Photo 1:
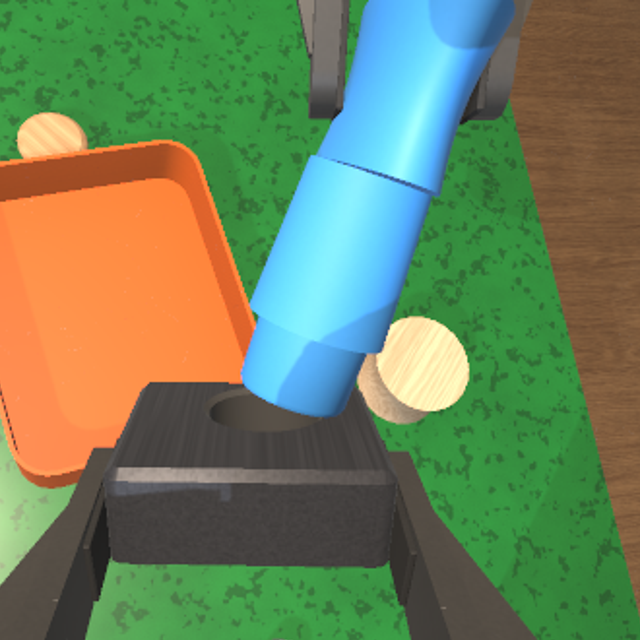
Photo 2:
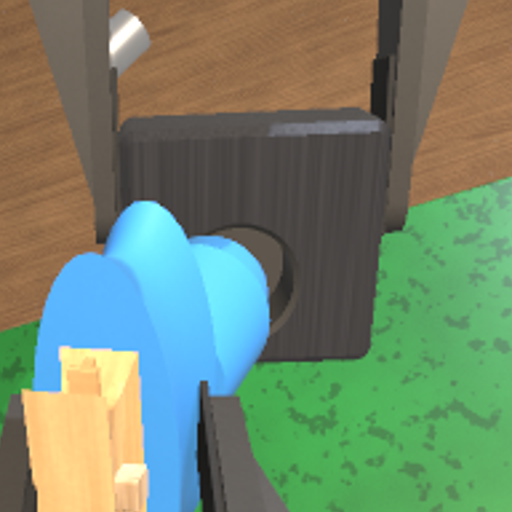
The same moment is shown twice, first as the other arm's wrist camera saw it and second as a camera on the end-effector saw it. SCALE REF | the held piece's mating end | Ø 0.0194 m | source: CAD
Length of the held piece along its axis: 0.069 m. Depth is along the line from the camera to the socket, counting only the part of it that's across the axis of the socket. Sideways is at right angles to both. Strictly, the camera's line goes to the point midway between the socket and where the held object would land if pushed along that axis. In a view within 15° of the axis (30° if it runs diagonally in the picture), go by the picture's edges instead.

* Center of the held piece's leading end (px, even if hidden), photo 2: (211, 290)
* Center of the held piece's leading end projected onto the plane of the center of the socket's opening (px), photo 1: (290, 409)
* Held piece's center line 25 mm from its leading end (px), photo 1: (342, 253)
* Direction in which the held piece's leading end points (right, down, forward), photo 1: [-0.30, 0.86, 0.41]
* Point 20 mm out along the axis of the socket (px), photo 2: (251, 328)
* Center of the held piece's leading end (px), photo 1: (291, 393)
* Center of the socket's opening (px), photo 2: (236, 287)
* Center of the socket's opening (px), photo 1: (264, 407)
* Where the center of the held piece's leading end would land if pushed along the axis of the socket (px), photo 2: (209, 284)
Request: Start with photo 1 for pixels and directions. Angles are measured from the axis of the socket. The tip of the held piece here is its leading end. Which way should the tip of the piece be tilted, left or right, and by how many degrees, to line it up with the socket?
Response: Right, 17.1 degrees
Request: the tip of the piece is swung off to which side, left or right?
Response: left
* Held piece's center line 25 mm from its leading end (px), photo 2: (175, 348)
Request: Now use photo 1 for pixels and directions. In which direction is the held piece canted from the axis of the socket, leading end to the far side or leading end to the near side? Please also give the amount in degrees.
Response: 2.2 deg to the near side
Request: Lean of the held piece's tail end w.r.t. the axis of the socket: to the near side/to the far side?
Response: Far side
